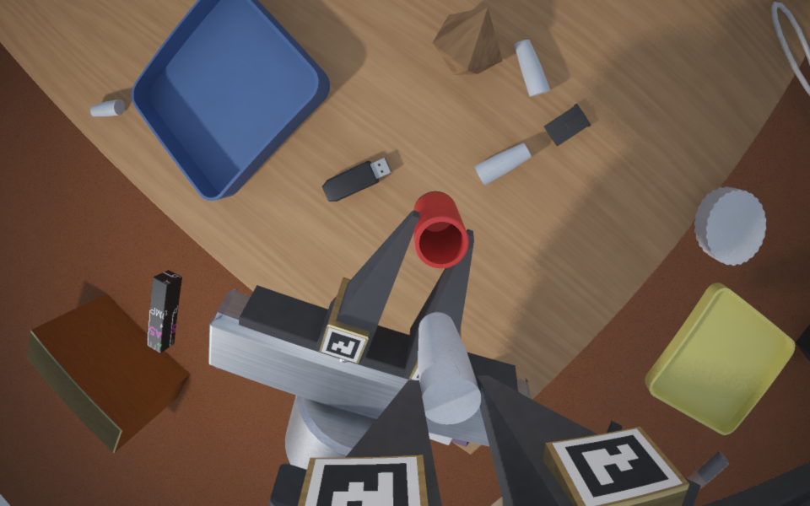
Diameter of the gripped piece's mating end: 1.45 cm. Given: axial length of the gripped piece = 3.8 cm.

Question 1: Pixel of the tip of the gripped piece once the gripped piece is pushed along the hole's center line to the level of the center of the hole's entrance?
(434, 305)
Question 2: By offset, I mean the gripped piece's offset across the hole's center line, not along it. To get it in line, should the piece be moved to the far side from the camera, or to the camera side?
To the camera side, 23 mm.
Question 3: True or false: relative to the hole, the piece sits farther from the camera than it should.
True
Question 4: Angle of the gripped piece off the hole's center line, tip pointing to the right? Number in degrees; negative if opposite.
-3
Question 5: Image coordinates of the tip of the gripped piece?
(436, 327)
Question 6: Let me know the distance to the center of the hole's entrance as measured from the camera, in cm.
15.2 cm
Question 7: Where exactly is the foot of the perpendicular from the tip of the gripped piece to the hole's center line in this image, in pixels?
(444, 260)
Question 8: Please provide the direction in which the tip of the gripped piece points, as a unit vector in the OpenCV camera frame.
[-0.03, -0.34, 0.94]
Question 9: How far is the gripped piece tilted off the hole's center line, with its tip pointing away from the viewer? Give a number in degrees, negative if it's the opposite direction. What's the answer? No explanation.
0
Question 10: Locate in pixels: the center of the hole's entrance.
(441, 243)
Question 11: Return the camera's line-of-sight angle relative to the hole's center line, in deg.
19 degrees
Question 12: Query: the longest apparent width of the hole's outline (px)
45 px
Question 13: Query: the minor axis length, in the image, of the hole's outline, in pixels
42 px
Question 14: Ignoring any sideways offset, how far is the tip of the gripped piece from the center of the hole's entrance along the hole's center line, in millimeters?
16 mm
